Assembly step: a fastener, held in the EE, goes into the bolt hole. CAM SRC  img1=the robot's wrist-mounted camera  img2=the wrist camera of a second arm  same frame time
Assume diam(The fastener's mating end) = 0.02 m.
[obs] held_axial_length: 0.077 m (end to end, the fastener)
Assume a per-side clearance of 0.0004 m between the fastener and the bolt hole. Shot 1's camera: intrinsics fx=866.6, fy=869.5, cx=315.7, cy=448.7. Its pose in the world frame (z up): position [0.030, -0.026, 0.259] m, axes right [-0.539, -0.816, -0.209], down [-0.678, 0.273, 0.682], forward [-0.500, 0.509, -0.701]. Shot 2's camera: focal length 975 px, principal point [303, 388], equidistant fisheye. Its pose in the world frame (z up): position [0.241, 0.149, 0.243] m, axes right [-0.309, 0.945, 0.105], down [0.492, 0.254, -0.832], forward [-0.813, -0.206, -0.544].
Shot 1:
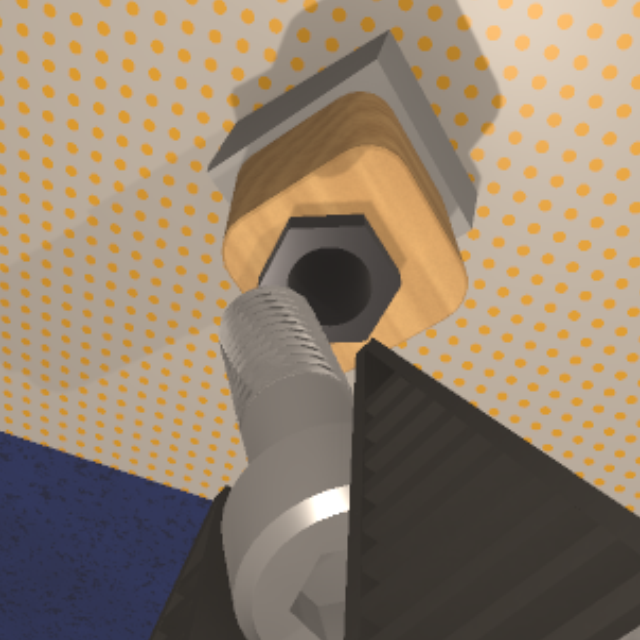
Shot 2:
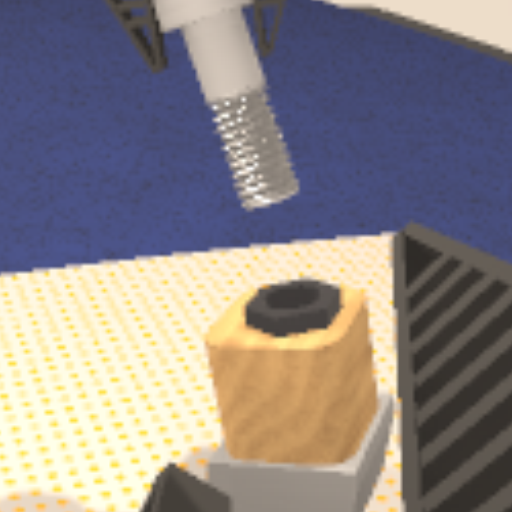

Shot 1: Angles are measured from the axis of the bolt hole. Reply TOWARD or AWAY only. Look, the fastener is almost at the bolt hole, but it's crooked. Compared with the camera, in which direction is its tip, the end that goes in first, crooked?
AWAY
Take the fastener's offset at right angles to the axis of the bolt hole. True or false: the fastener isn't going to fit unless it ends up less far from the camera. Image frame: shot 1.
False
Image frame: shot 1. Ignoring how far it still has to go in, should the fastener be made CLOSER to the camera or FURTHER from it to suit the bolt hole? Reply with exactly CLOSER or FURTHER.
FURTHER
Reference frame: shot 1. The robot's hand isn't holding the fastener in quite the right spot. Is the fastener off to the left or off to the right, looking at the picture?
It's off to the left.
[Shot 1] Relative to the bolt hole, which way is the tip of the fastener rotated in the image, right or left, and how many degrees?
Left, 11.1 degrees
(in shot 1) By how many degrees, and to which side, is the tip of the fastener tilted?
11.1° to the left
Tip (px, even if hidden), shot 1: [267, 331]
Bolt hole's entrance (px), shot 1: [329, 287]
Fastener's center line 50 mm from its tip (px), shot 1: [317, 472]
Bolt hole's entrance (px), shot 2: [292, 297]
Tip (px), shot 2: [271, 198]
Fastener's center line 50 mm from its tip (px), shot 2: [222, 51]
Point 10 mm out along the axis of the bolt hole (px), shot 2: [288, 271]
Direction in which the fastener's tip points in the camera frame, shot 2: [0.30, 0.88, 0.36]
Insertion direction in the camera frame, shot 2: [0.13, 0.87, 0.48]
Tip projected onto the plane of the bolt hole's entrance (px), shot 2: [289, 317]
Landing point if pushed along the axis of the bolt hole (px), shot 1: [275, 243]
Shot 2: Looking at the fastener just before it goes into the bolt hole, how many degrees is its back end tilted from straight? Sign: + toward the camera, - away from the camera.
-7.2°
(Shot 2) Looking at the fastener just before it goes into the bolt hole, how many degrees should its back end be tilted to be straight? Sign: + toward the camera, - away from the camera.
+7.2°
